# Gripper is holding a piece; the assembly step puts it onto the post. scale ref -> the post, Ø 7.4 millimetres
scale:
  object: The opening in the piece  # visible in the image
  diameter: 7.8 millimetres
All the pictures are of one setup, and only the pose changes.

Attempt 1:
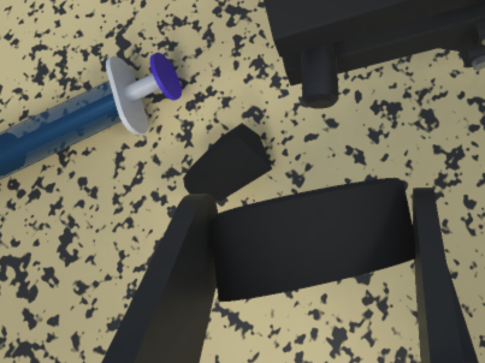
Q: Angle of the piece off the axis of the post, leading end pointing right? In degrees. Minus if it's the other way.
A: -7
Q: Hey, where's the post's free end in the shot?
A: x=320, y=104

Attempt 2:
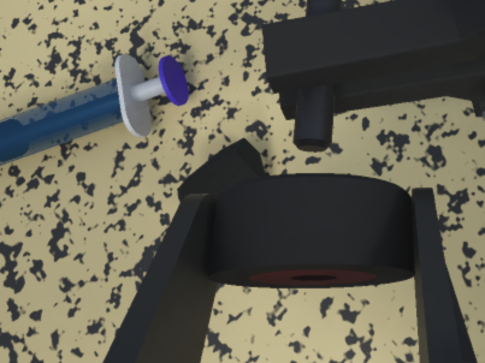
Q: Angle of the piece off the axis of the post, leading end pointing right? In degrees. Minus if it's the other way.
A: -3
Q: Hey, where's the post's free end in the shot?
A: x=311, y=149
